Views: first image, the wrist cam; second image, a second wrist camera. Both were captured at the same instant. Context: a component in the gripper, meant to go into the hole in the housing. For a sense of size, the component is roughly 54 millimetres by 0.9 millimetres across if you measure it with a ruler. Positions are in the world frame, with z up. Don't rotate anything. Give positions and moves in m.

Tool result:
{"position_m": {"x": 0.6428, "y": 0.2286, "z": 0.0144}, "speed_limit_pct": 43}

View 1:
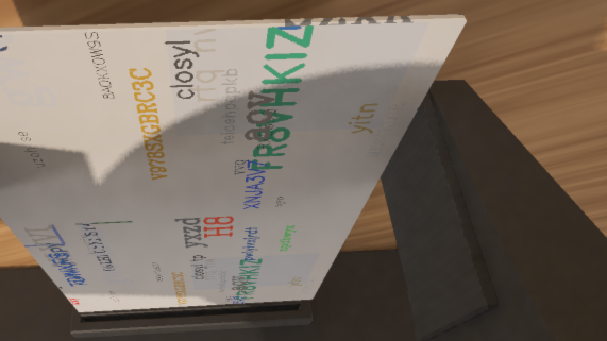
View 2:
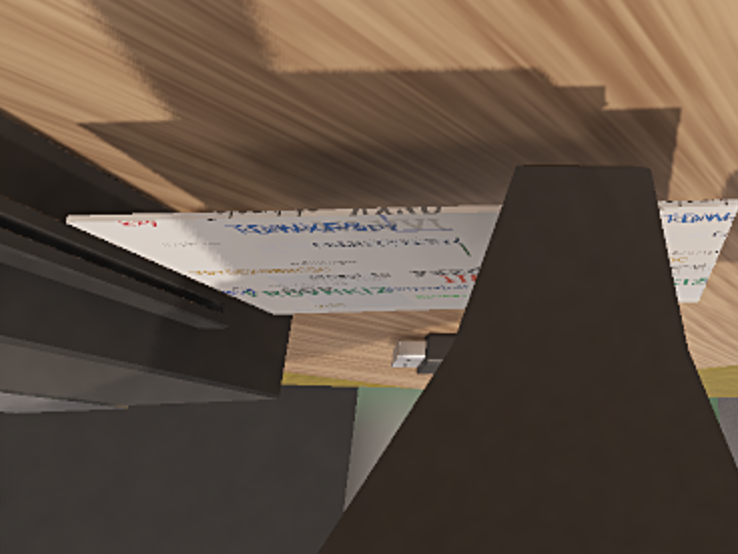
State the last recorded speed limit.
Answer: 43%

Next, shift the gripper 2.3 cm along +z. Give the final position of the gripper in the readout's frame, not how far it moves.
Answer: {"x": 0.6428, "y": 0.2286, "z": 0.0374}
